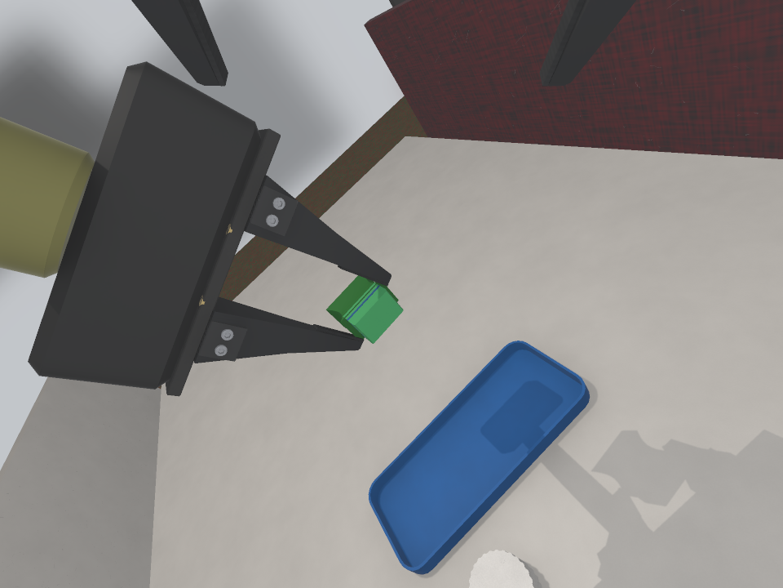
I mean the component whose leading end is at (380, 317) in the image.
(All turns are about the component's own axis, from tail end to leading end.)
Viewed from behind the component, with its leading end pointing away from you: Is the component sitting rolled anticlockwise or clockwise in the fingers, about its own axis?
anticlockwise

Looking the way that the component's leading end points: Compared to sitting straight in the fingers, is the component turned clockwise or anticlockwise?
anticlockwise

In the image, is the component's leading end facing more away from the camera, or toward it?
toward
